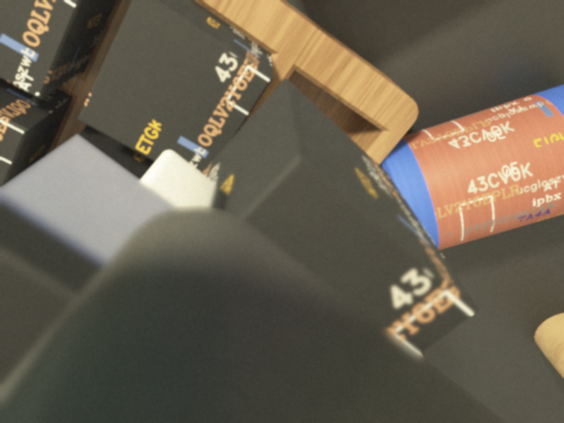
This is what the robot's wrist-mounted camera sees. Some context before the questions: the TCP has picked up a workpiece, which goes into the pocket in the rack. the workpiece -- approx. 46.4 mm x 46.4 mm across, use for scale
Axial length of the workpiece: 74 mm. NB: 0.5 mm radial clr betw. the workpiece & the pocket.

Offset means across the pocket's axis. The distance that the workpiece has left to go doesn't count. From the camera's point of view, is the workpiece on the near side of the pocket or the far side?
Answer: The near side.
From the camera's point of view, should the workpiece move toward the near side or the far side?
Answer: Toward the far side.
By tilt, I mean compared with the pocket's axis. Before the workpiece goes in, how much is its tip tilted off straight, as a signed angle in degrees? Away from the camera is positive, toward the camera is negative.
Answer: +4°
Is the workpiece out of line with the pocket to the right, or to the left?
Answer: left
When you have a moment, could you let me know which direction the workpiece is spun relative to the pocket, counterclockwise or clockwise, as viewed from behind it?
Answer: Clockwise
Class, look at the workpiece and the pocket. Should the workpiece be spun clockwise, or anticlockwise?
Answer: anticlockwise
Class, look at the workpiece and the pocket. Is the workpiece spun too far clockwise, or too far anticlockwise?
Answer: clockwise
